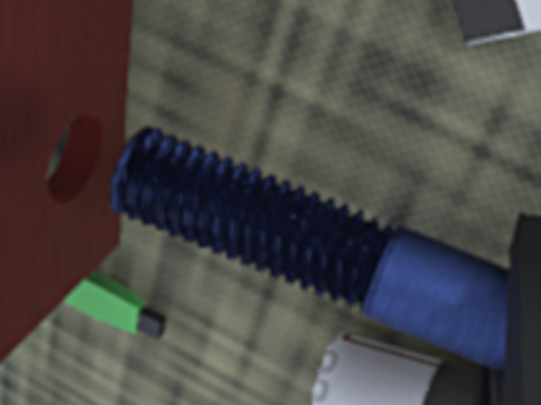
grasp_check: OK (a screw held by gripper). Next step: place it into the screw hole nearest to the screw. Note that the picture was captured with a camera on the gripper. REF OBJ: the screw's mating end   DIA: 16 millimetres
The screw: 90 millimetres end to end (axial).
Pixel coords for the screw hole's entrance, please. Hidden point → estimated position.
[75, 158]
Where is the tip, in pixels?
[131, 168]
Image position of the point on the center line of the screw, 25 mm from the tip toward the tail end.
[268, 223]
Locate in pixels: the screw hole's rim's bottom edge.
[58, 203]
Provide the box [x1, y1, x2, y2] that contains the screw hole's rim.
[47, 112, 102, 203]
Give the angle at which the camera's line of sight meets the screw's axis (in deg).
70
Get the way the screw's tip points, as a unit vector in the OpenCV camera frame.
[-0.92, -0.38, 0.08]
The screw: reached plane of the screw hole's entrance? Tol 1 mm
no
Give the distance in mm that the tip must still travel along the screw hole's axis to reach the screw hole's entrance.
12.0 mm
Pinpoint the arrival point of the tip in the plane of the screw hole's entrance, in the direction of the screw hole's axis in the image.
[72, 145]
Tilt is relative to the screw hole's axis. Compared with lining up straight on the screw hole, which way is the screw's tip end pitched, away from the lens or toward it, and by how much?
Toward the lens, 5°
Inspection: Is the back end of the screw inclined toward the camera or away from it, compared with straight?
The back end is inclined 5° away from the camera.
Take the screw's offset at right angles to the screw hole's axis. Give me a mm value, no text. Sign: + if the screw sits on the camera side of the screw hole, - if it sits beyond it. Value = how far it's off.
3.0
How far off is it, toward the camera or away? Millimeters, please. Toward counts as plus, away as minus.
+3.0 mm
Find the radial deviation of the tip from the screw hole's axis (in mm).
3.6
